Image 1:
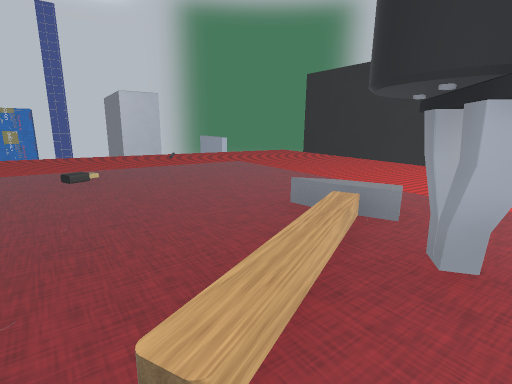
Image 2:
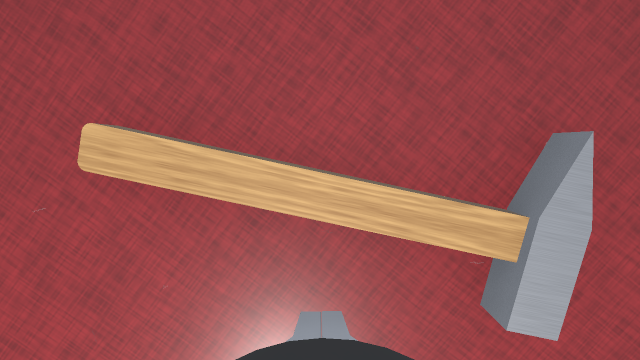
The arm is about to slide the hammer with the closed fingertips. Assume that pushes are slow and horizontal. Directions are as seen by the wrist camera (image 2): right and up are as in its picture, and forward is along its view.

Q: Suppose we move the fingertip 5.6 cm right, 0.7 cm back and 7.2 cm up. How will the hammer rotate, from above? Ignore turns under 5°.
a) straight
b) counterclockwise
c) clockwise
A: c

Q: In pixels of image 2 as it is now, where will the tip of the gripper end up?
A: [454, 162]

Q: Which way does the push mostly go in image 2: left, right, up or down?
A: up

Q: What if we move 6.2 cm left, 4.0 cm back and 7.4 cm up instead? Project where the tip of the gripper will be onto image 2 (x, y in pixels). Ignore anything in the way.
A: [127, 151]
